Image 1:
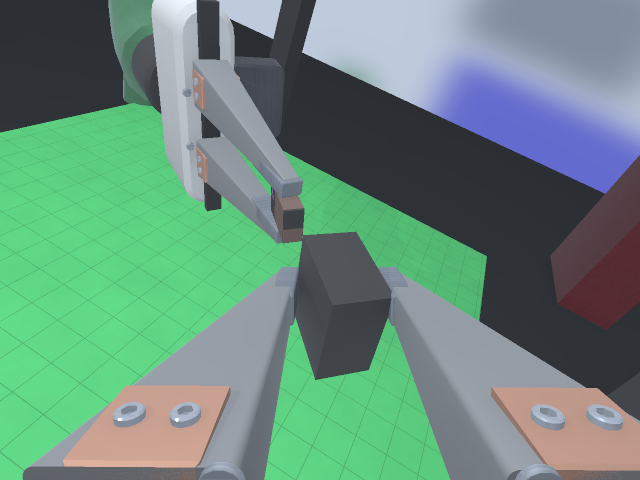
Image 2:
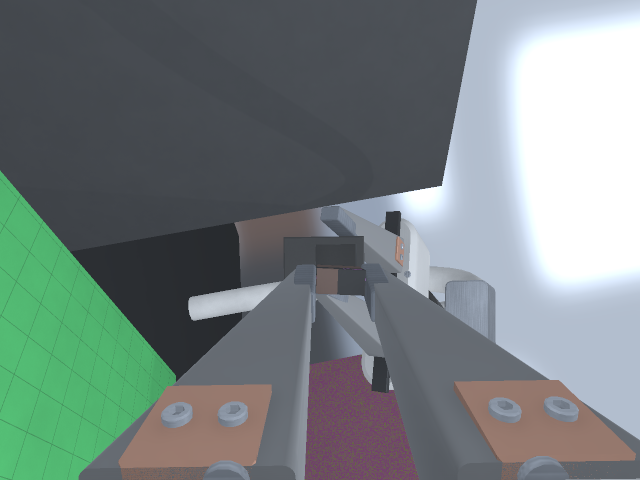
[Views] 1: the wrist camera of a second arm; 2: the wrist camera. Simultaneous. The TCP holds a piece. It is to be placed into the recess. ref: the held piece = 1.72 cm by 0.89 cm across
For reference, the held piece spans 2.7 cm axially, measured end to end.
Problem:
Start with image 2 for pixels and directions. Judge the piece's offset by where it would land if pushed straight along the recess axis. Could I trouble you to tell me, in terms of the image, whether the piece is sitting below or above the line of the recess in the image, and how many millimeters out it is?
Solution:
Below, 7.7 mm
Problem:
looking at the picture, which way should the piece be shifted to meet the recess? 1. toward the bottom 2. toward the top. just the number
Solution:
2
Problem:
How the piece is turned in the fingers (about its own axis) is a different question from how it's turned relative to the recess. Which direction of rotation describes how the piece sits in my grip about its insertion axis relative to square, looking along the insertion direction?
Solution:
Clockwise
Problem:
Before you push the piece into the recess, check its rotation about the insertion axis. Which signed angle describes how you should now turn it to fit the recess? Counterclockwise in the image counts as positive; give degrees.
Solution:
+4°
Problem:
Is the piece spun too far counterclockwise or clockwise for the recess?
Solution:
Clockwise
